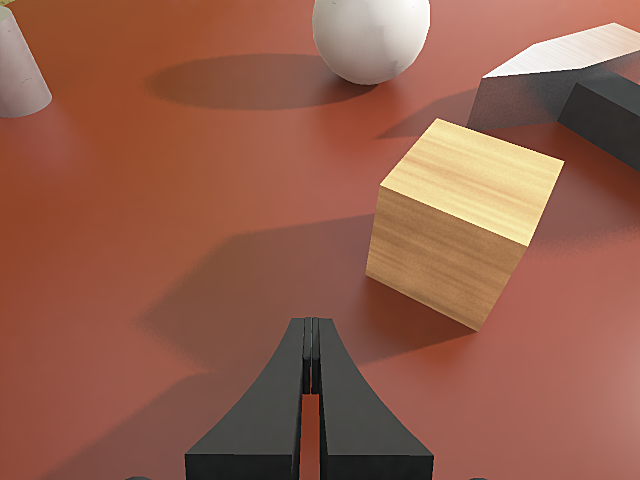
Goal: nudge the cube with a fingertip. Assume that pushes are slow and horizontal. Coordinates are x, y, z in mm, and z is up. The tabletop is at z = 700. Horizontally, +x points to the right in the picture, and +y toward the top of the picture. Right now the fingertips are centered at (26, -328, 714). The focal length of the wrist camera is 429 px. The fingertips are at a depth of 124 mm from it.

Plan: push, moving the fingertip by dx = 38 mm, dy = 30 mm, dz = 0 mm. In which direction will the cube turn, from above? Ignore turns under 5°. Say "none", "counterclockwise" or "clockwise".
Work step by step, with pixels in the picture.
The push goes from (311, 332) to (425, 254).
In the picture, it goes mostly right.
The center of mass is at (457, 222). Projected to the push's height, it's at (451, 237).
The push's line passes through the center of mass.
Pushing right, through the center of mass, slides it with almost no turn.
Answer: none

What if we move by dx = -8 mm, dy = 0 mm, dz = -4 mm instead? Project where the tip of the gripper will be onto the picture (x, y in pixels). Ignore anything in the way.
(285, 338)

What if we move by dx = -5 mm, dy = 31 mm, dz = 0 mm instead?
(297, 249)

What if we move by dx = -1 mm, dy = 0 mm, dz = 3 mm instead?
(307, 326)

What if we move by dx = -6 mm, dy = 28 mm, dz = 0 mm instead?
(293, 257)
